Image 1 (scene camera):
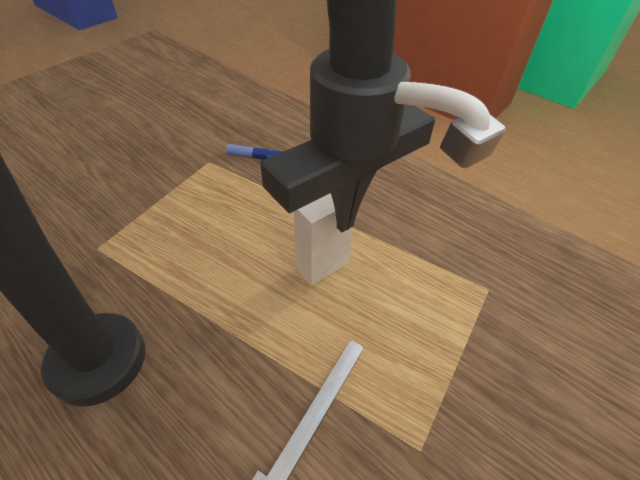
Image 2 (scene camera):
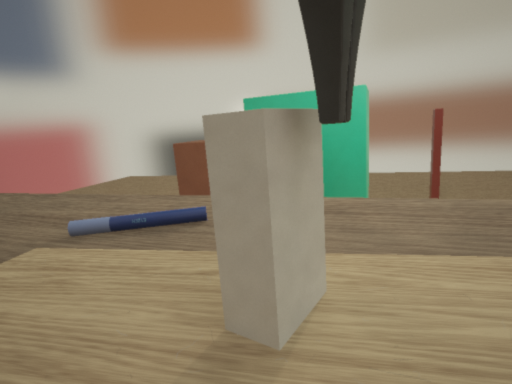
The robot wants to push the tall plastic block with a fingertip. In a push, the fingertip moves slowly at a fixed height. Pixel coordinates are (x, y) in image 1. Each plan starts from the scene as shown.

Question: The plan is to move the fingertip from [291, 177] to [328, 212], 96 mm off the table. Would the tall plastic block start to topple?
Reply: Yes.

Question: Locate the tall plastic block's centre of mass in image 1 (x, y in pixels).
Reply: [323, 236]

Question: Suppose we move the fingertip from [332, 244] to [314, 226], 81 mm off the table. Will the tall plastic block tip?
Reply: Yes
